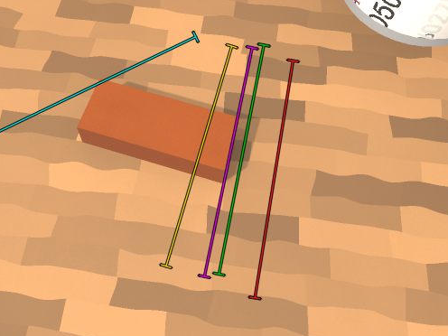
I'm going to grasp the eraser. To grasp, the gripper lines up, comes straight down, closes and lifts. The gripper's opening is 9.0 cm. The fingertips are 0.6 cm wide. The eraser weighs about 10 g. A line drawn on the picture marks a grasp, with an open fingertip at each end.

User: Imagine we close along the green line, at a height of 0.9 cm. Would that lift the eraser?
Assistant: No
